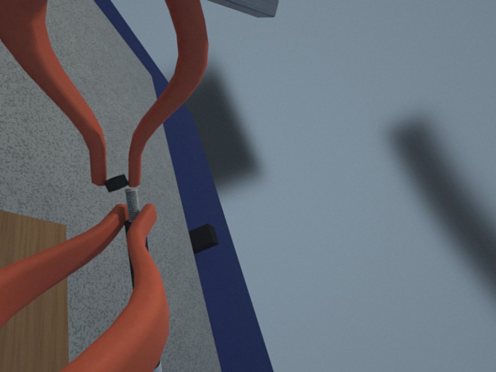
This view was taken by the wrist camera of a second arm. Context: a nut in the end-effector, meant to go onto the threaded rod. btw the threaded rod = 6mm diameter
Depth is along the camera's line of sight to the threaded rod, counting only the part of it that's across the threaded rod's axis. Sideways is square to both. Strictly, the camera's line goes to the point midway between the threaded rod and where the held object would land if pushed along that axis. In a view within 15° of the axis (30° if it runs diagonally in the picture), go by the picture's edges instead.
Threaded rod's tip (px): x=131, y=189
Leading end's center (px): x=119, y=187
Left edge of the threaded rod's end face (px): x=124, y=189
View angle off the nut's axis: 81 degrees
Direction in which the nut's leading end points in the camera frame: [0.28, 0.90, 0.32]
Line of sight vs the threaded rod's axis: 78 degrees
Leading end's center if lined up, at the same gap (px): x=130, y=186
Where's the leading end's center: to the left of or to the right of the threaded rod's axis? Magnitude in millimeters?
Left, 5.3 mm
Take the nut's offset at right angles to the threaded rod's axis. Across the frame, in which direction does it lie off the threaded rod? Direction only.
left
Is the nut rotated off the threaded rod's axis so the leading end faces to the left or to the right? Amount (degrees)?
Right, 17 degrees
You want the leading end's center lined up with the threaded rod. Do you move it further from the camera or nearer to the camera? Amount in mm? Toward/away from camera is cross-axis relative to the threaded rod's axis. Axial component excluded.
Hard to tell from this view: somewhere between 6.0 mm nearer and 5.0 mm further. A closer look or another angle would help.
